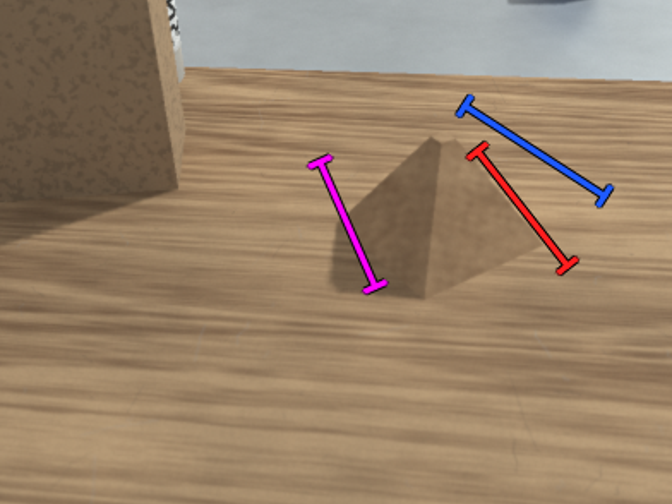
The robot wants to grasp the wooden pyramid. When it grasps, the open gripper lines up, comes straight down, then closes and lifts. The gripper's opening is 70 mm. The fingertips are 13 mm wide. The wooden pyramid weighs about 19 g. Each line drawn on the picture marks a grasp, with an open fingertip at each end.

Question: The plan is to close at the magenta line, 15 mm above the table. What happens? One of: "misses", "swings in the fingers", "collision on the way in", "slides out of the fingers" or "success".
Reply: misses
